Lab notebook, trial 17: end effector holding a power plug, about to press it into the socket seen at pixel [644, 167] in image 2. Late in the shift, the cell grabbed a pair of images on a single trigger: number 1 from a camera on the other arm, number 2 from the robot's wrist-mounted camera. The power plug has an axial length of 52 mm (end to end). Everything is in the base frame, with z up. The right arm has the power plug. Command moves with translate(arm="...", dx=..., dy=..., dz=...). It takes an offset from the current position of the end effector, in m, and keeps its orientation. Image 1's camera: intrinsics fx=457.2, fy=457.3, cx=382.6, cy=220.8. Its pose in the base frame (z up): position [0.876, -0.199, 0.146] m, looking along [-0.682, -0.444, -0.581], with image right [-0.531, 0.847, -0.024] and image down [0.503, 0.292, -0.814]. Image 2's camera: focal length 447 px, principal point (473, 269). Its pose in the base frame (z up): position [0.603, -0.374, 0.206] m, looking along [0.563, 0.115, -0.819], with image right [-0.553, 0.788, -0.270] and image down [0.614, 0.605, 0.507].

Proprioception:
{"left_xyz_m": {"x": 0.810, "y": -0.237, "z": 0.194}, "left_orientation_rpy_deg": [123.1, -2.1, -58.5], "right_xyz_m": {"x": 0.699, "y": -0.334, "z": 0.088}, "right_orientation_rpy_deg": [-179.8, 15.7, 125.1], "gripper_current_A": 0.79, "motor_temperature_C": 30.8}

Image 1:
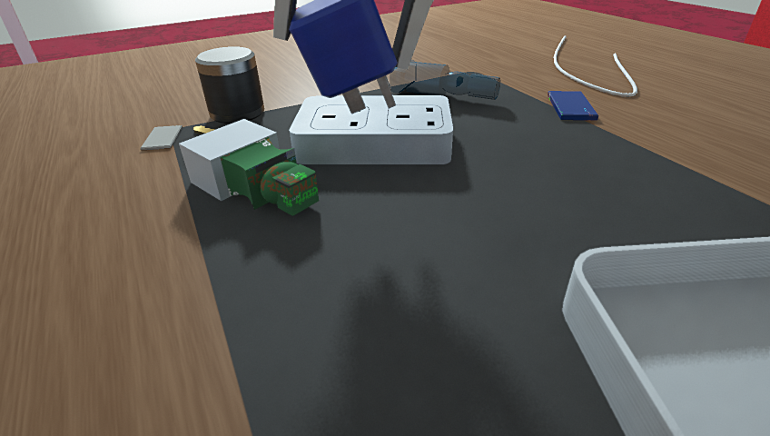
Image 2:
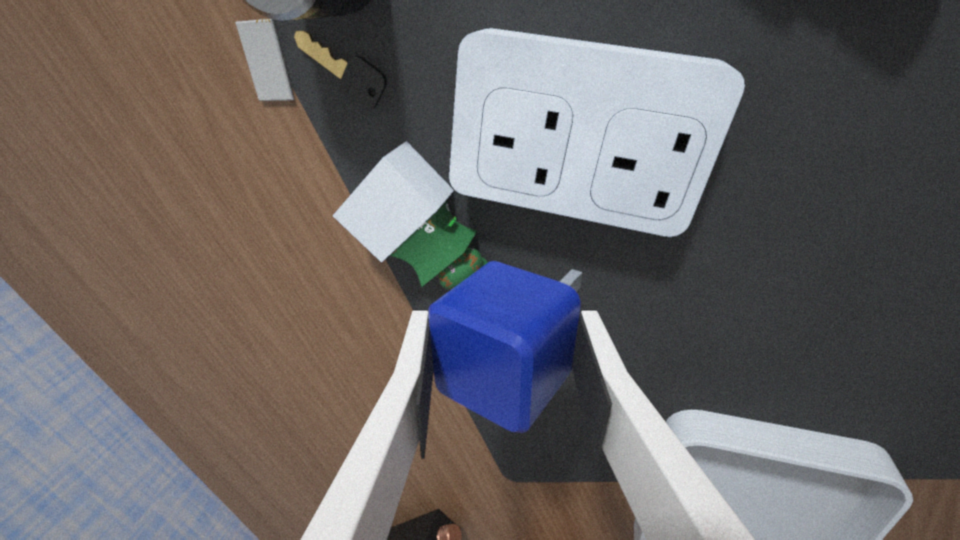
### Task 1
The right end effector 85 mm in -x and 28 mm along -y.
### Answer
translate(arm="right", dx=-0.085, dy=-0.028, dz=0.000)
